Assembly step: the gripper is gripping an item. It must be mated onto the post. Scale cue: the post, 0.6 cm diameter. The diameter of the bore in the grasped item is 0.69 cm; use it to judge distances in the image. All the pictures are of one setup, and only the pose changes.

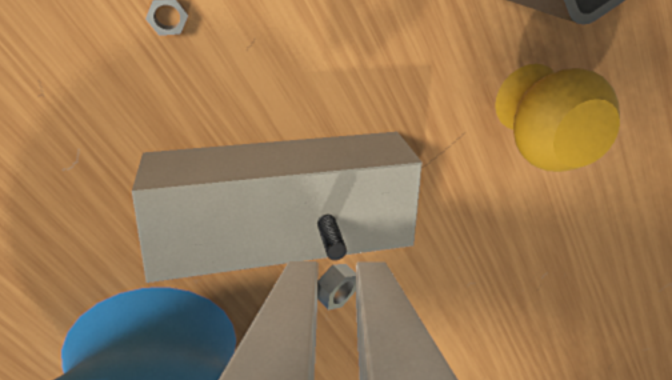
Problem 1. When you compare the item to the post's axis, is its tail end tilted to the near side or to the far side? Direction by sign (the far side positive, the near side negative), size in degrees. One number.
+17
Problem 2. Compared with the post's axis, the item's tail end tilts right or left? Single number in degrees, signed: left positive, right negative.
-25
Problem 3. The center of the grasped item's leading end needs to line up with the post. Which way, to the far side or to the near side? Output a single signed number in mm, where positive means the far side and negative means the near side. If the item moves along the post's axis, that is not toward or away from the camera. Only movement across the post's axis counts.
+1.0
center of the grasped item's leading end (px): x=330, y=279
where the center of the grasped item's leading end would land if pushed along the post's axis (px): x=322, y=254
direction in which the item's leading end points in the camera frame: [-0.66, -0.42, 0.63]
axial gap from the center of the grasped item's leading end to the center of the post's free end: 9.7 mm

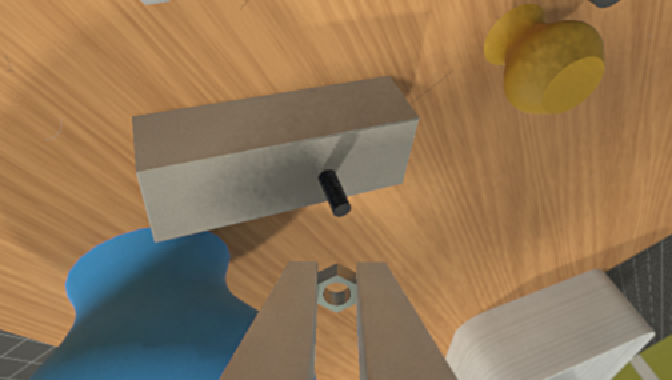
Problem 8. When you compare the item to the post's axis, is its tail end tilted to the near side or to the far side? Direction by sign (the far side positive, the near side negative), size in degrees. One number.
-28
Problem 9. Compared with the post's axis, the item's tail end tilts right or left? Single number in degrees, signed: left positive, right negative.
+12
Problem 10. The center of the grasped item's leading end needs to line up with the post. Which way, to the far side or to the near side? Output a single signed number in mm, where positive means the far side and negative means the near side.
+3.4
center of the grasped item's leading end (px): x=336, y=280
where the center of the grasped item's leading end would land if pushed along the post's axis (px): x=312, y=217
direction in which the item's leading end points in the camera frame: [-0.01, -0.31, 0.95]
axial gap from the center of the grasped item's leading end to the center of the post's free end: 20.6 mm

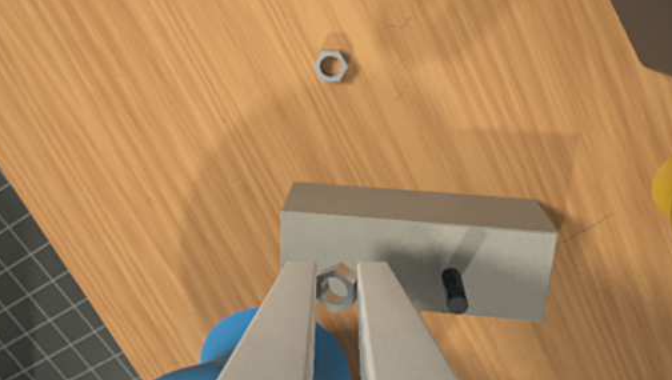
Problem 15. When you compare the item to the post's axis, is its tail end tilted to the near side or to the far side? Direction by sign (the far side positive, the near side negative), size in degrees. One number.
-12
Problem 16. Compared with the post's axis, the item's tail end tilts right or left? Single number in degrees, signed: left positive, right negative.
+14
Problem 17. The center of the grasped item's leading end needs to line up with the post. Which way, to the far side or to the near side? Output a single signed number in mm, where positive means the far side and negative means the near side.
+15.8
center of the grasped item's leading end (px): x=341, y=283
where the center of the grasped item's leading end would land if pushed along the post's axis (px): x=344, y=258
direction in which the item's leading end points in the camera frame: [0.35, -0.05, 0.94]
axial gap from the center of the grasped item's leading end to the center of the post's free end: 11.2 mm

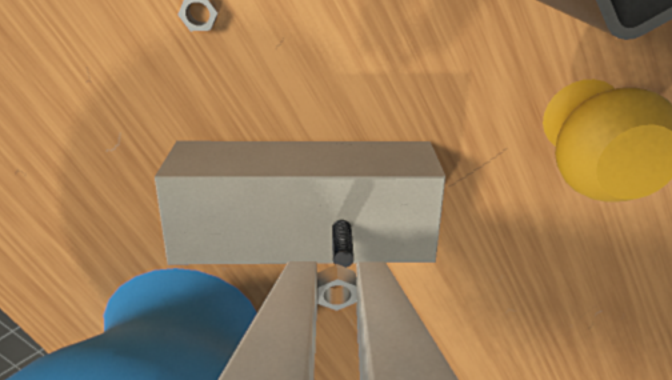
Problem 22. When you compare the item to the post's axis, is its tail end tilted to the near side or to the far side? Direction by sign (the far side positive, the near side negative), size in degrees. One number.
+6
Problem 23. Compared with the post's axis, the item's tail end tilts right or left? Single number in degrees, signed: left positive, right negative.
-1
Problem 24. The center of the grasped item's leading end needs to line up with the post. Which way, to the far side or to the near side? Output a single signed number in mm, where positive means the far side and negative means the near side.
+0.2
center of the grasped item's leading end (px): x=336, y=278
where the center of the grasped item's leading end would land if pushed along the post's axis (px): x=335, y=259
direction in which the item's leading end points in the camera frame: [-0.05, -0.47, 0.88]
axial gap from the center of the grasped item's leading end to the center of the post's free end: 7.2 mm
